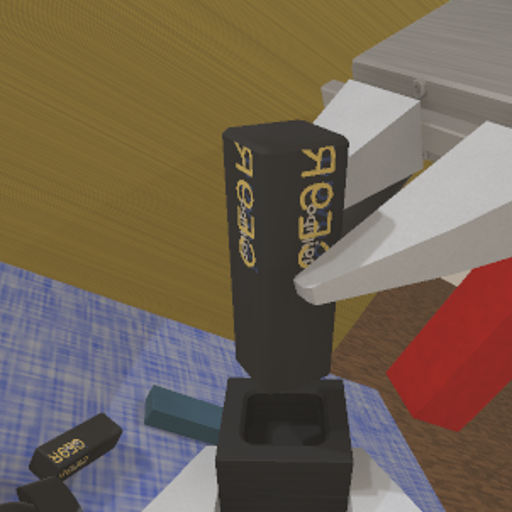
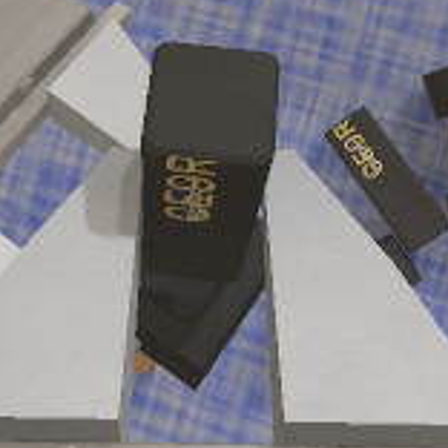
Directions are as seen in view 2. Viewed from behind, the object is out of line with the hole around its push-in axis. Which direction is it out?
Counterclockwise

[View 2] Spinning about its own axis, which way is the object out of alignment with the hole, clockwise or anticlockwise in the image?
It's out anticlockwise.

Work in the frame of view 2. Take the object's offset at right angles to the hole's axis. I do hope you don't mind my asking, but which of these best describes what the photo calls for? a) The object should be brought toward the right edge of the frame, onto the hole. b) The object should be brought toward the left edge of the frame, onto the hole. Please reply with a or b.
b

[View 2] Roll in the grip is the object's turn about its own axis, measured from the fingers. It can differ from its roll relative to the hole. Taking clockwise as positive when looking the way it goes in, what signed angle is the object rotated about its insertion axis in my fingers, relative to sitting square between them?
4.9°
